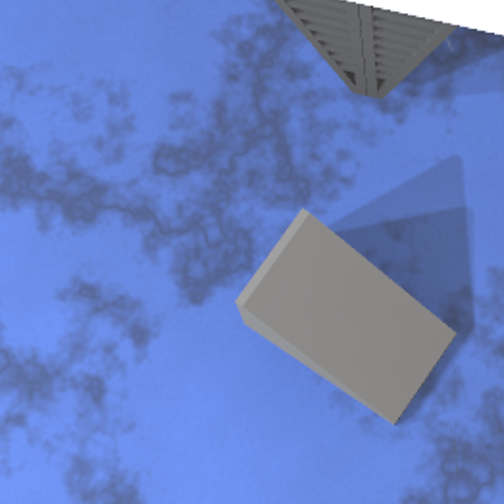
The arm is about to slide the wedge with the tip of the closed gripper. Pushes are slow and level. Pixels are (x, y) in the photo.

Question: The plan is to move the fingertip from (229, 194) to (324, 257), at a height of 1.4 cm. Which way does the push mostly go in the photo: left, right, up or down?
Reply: right

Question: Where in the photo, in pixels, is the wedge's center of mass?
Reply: (329, 309)

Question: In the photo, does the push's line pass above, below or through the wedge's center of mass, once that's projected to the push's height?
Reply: Above it

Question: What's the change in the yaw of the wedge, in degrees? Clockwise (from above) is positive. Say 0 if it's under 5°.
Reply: 15
